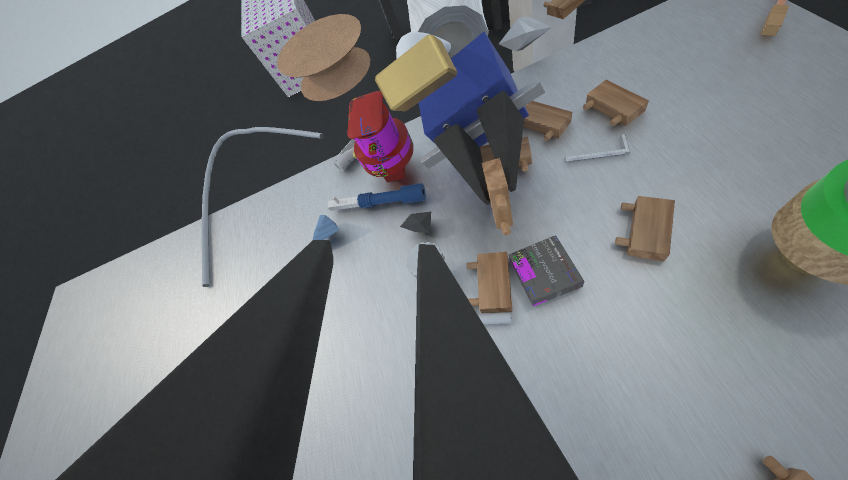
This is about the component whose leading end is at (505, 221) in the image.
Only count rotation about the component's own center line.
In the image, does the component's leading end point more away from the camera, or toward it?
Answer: Toward
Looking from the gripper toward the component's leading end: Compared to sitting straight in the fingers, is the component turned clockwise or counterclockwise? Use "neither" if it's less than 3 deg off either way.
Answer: Counterclockwise
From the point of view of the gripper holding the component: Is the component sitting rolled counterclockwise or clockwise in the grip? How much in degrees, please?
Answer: Counterclockwise, 22 deg
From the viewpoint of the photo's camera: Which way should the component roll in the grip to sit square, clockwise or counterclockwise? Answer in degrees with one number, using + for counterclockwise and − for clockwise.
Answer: +22
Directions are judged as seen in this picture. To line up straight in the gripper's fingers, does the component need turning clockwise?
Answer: No
